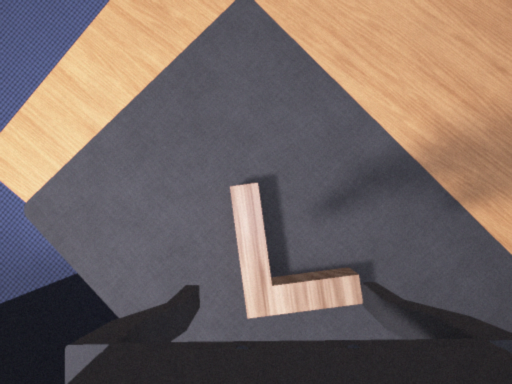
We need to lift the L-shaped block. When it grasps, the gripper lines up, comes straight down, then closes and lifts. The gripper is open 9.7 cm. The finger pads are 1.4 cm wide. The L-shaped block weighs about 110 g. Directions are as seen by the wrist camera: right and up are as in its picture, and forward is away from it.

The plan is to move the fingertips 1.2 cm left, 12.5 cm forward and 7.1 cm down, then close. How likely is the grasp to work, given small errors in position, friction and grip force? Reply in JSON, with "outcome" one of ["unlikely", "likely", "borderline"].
{"outcome": "unlikely"}

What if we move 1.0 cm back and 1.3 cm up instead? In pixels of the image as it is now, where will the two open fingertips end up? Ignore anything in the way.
(195, 280) and (369, 277)

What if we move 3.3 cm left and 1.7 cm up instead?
(145, 267) and (307, 265)

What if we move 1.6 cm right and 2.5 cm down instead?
(226, 338) and (389, 336)

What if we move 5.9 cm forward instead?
(215, 268) and (333, 266)
